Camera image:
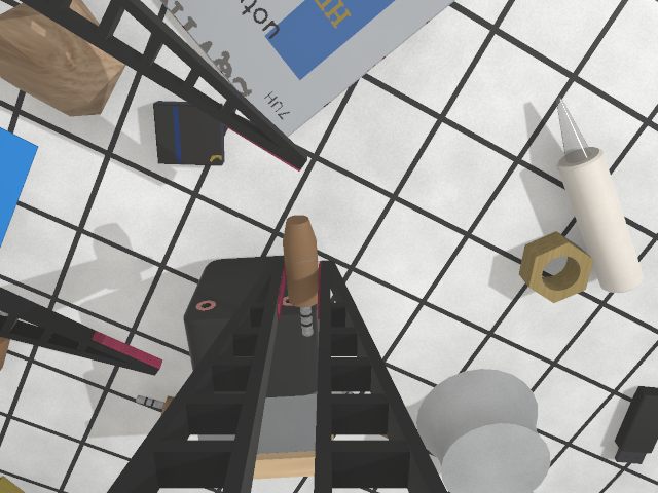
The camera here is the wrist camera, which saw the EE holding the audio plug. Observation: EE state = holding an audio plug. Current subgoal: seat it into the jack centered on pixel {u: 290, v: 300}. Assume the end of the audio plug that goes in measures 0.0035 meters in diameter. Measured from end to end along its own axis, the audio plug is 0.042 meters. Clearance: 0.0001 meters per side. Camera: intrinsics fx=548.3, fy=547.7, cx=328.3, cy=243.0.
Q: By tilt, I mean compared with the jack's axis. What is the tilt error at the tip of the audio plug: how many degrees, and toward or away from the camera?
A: 4° away from the camera
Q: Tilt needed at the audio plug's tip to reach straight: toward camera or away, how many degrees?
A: Toward, 4°
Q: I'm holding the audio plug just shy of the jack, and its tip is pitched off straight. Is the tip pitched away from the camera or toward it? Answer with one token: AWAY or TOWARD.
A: AWAY
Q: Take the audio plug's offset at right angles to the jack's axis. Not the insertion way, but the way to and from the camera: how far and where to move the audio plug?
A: 27.0 mm farther from the camera
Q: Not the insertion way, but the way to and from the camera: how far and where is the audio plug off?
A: 27.0 mm too close to the camera
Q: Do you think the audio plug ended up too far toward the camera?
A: Yes
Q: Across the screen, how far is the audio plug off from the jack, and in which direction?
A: 5.2 mm to the right
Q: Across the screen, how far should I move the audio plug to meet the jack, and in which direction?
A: 5.2 mm to the left
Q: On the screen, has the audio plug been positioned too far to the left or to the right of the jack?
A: It has been positioned too far to the right.
